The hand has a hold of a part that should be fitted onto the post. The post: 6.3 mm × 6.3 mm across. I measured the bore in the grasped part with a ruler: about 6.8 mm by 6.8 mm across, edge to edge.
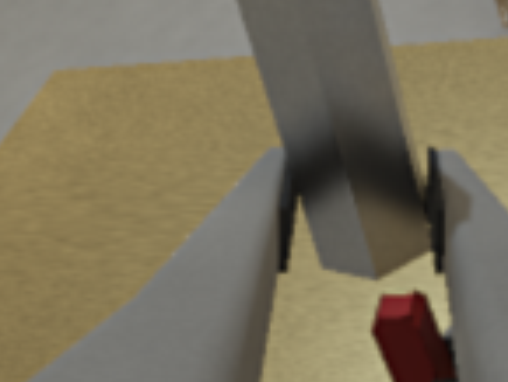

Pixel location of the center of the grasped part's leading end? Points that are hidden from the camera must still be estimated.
x=378, y=240
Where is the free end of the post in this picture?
x=395, y=305
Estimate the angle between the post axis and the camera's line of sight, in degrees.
49
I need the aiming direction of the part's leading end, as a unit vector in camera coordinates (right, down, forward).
[0.22, 0.85, 0.49]
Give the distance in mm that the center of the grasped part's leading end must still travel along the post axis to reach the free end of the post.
11.1 mm
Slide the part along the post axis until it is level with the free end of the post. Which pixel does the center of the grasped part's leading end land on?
x=404, y=307
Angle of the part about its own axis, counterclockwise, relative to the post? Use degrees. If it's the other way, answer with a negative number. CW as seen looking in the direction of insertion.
12
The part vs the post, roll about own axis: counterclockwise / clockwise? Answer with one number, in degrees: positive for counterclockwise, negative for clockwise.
12
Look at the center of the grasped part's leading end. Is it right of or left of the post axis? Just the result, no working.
right
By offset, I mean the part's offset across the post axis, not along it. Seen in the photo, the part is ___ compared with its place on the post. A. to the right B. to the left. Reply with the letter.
A
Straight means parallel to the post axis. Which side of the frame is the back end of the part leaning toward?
Right
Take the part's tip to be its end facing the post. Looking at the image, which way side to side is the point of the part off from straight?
Left
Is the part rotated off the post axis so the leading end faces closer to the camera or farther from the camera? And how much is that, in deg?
1 degree closer
